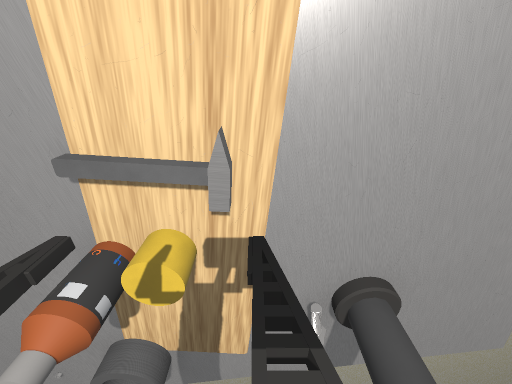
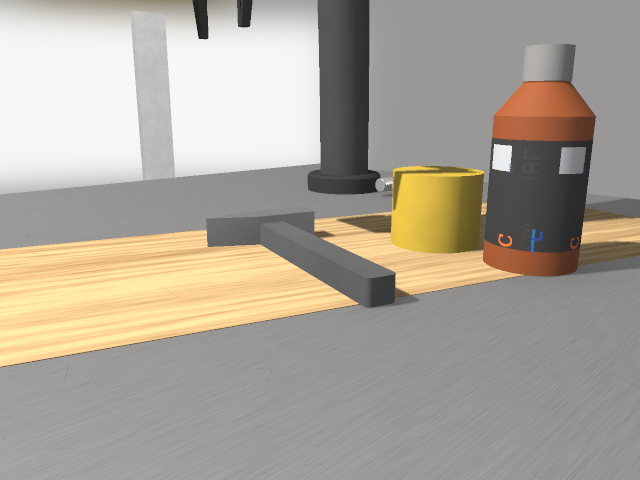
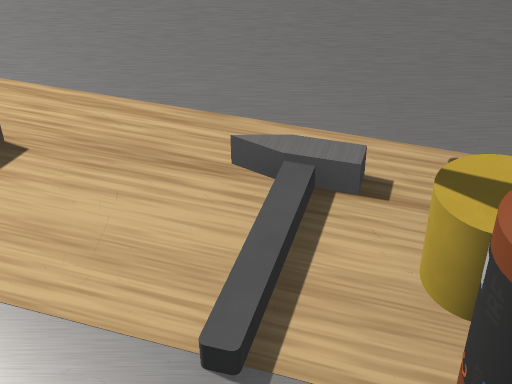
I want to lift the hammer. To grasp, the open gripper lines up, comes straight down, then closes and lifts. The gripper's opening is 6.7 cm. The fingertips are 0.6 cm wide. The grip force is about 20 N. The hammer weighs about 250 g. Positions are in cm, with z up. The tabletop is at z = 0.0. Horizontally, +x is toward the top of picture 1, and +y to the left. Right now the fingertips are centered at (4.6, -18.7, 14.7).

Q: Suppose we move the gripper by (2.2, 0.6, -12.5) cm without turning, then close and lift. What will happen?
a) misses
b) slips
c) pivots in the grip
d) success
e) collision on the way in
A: a

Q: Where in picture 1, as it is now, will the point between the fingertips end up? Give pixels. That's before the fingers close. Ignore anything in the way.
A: (205, 123)

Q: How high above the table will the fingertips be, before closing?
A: 2.2 cm

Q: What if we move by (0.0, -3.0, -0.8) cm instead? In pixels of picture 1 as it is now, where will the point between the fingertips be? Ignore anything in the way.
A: (240, 228)

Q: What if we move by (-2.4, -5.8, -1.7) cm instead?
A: (299, 256)

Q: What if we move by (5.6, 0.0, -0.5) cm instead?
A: (130, 78)

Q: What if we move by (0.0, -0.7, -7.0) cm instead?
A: (210, 172)
